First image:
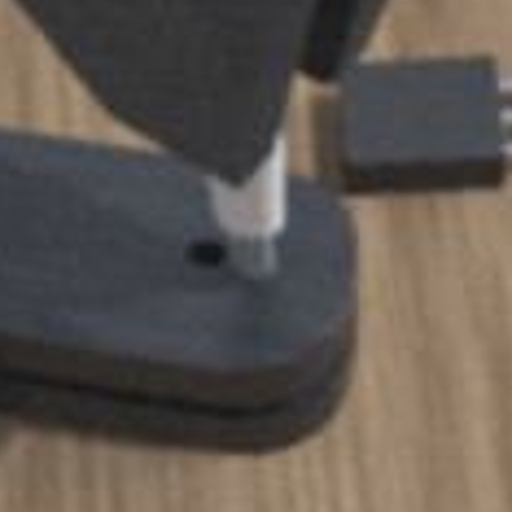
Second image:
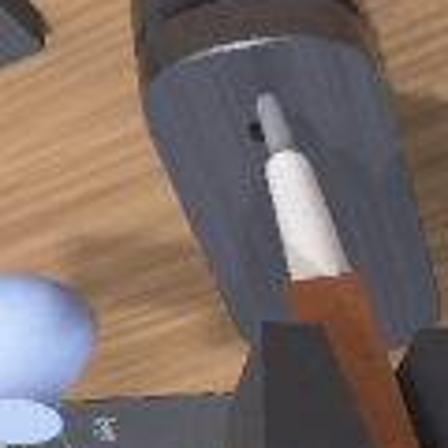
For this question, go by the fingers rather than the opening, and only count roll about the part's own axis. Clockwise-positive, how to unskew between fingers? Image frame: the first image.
+22°

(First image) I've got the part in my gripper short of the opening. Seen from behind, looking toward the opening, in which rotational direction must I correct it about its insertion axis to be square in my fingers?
Clockwise

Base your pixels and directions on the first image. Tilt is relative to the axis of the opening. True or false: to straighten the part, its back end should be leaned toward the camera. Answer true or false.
false

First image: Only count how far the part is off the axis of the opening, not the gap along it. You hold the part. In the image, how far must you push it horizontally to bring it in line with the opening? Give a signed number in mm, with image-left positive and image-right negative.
+5.2 mm

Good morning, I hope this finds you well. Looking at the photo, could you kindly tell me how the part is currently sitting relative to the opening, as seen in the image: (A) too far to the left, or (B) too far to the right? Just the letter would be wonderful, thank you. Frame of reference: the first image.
B

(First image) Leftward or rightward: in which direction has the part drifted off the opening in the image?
Rightward

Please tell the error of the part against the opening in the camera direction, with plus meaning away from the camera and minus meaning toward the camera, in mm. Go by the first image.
-3.3 mm

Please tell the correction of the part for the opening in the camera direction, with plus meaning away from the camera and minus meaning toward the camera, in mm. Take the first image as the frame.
+3.3 mm

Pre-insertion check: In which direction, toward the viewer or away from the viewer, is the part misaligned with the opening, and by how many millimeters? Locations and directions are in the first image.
Toward the viewer, 3.3 mm
